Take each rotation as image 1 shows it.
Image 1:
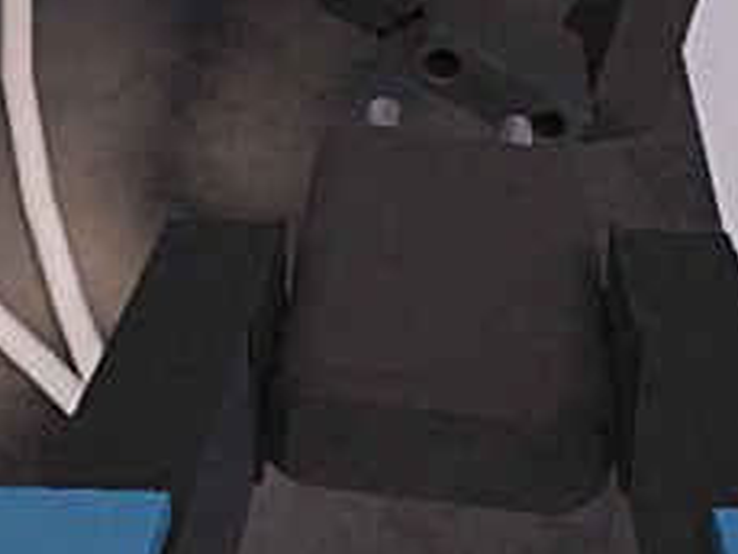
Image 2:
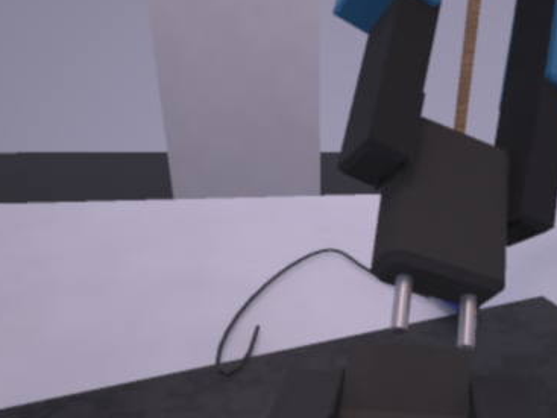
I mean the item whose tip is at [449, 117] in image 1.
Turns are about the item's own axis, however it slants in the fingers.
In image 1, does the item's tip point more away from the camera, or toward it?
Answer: Away

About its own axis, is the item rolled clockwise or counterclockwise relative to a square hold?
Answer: Clockwise
